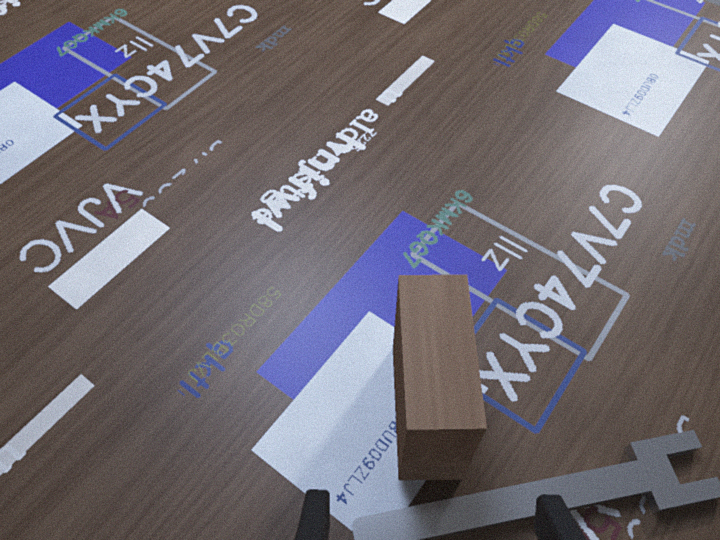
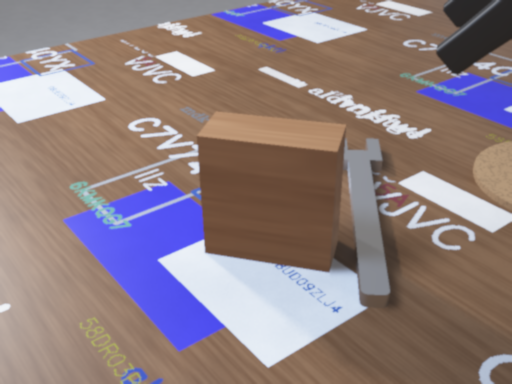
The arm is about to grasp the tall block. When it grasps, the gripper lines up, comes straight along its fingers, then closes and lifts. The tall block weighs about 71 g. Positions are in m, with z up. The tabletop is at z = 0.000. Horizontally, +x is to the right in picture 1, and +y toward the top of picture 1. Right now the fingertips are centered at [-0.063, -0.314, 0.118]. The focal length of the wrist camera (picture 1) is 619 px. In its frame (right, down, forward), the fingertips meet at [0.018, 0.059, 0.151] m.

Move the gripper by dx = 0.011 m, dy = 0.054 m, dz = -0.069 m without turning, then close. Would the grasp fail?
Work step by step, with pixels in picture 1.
Open fingertips: [371, 402] and [501, 405]
Their height above the table: 0.049 m
Way in: clear.
The fingers overlap it by 0.024 m from their tips.
Width at the pads: 0.028 m
Once gripped, the pads press on it head-on.
Weight: about 71 g
Center of mass: [431, 381]
The pads can hold that.
Answer: No
